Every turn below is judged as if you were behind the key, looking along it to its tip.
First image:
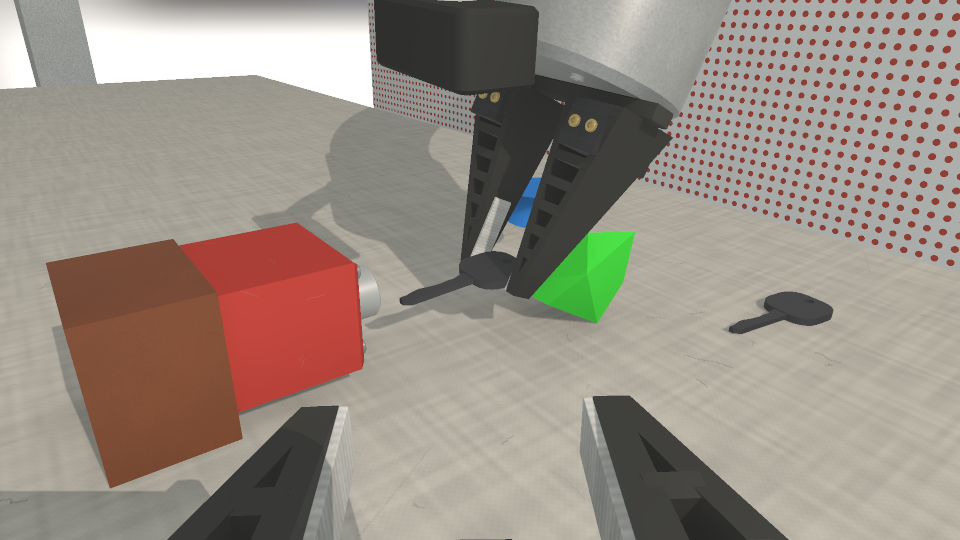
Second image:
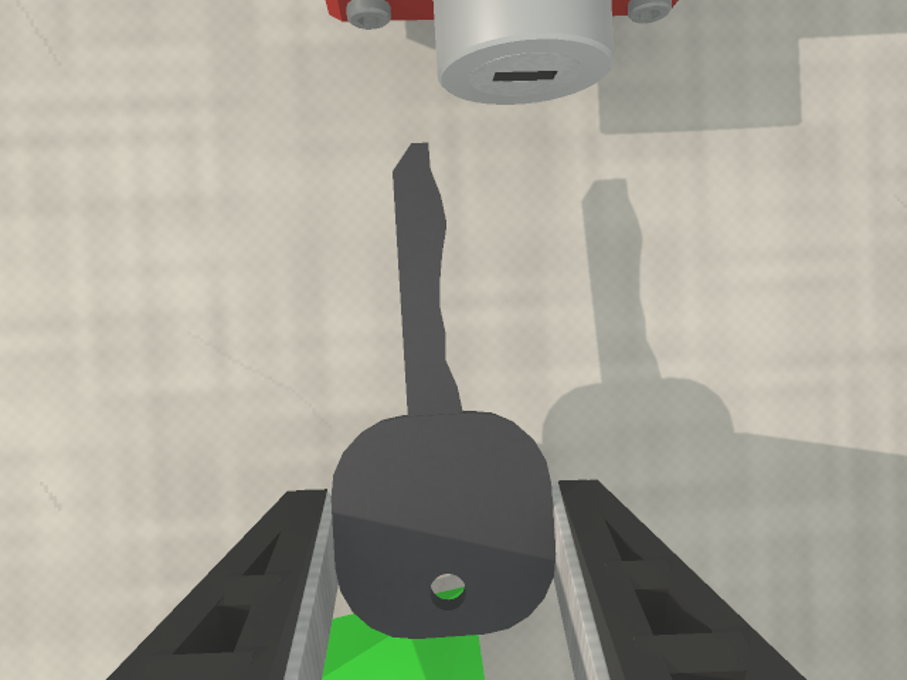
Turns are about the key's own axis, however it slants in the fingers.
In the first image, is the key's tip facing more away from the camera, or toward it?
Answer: Toward
